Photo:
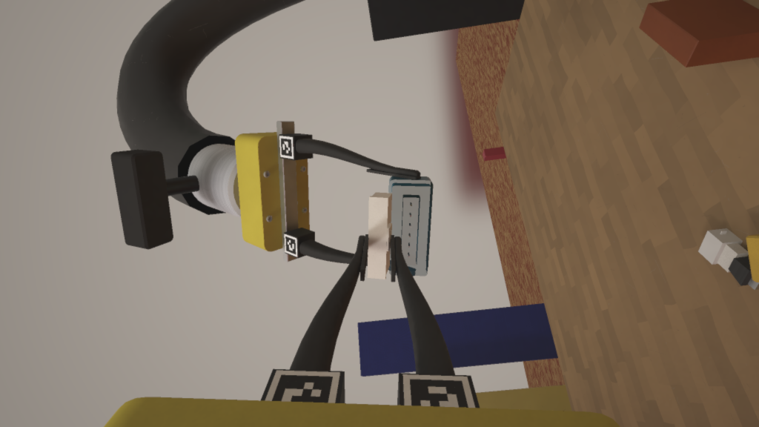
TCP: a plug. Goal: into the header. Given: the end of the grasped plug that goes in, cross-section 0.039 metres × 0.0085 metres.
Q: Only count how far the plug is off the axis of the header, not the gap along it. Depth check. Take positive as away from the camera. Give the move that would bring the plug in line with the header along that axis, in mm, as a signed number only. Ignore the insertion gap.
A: +7
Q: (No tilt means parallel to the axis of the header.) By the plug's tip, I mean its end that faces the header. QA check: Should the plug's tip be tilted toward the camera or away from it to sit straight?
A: The tip should be tilted 3° toward the camera.
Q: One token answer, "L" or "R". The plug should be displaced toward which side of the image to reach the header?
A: R
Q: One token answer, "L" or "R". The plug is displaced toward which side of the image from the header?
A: L
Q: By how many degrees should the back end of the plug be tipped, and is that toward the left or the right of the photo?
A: 8°, toward the right.
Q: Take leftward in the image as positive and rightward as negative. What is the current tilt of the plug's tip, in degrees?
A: -8°
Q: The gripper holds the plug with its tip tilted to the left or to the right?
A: The tip is tilted to the right.
